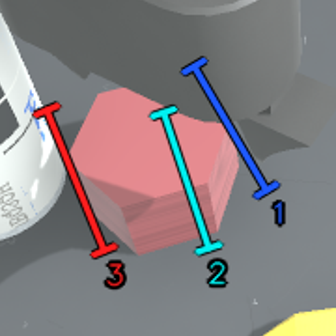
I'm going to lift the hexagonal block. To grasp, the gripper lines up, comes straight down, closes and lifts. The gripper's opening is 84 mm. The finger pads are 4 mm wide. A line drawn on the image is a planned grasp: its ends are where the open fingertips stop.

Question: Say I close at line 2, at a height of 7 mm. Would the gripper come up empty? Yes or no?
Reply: No
